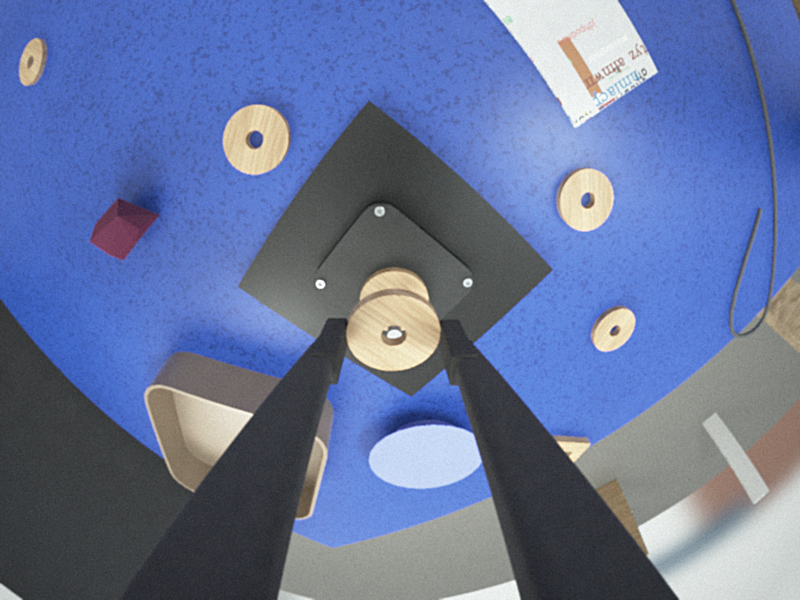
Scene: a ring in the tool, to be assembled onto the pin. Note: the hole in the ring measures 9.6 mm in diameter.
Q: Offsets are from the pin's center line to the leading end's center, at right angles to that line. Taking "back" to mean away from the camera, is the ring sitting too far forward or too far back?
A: too far forward
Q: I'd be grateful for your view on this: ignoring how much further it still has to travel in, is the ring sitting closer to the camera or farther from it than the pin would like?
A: closer
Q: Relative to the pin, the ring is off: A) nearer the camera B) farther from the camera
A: A
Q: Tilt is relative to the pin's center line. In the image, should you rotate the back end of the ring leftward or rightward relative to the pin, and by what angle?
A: Leftward, 3°
